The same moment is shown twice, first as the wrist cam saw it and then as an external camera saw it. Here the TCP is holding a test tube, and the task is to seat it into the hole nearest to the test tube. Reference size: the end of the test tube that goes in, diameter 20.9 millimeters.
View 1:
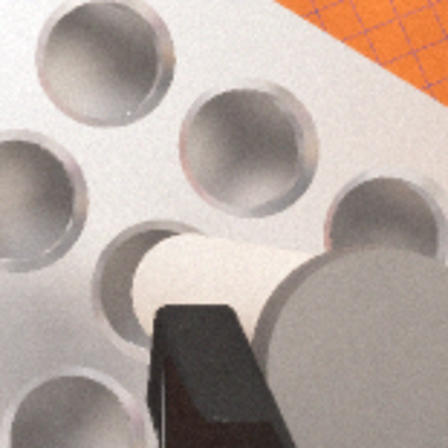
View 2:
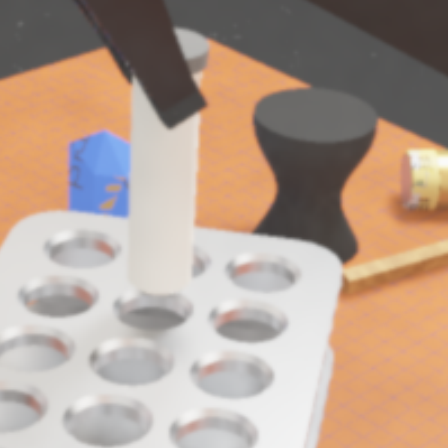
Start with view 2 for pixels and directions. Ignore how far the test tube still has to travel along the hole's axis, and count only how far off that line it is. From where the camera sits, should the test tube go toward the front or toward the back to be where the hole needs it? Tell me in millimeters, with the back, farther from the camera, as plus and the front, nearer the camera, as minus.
+1.6 mm

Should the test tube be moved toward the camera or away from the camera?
away from the camera

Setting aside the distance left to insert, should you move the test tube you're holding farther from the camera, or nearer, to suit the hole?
Farther

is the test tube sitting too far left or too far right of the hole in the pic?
too far right

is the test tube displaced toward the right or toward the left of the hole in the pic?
toward the right

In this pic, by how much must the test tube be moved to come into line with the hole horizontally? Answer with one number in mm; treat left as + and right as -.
+1.6 mm
